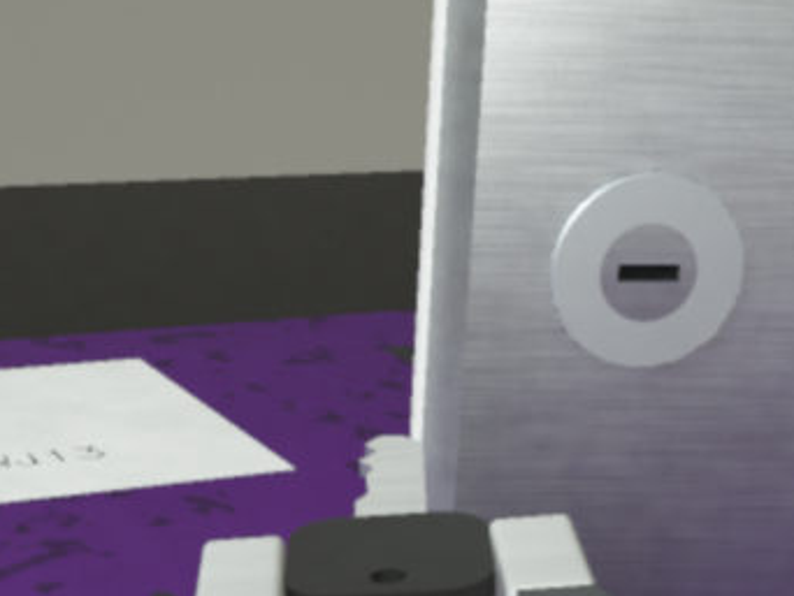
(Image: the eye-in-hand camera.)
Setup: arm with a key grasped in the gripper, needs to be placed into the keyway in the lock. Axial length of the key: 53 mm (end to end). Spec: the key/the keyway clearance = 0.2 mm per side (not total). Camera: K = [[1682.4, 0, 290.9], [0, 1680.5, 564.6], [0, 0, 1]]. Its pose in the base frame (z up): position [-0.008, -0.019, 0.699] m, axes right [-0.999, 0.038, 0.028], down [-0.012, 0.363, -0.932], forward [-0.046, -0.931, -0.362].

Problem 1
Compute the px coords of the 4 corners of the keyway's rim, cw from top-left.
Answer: (618, 264), (680, 264), (678, 281), (617, 281)
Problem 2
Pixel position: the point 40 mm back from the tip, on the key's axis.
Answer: (389, 558)
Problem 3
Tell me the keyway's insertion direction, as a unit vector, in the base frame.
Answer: [0.04, -1.00, 0.00]
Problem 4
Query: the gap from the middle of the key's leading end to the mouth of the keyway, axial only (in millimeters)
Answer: 32.3 mm
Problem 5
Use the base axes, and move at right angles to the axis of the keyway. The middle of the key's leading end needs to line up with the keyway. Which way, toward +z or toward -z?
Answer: +z
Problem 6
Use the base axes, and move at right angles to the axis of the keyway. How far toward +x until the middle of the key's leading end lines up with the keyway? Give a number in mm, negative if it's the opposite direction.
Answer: -43.1
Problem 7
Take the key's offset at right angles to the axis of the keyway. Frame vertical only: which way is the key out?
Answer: Toward the bottom
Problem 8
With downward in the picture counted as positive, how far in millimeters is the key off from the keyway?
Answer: +15.8 mm
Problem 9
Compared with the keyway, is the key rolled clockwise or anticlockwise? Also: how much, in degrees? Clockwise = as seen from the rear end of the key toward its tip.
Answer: Anticlockwise, 7°
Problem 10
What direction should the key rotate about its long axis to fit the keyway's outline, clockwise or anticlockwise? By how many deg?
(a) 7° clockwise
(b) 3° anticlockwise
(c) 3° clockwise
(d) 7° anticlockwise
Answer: a
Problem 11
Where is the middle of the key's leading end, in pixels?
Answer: (388, 443)
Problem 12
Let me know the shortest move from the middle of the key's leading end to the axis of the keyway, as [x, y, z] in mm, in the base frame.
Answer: [-43.1, -1.9, 17.0]
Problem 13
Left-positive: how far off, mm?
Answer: 43.6 mm
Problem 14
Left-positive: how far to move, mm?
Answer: -43.6 mm
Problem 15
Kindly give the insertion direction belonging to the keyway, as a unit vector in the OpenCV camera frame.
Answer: [-0.08, -0.36, 0.93]
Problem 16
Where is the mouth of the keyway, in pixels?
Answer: (648, 273)
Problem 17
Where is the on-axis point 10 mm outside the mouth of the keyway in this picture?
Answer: (667, 286)
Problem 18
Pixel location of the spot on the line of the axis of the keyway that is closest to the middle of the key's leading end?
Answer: (716, 321)
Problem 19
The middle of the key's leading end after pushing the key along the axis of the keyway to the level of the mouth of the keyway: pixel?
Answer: (360, 380)
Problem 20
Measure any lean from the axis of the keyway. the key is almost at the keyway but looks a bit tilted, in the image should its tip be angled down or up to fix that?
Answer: its tip should be angled down.
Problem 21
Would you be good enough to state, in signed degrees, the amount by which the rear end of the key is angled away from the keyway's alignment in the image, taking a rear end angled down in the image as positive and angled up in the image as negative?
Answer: +2°
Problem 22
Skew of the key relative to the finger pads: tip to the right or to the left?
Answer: Right
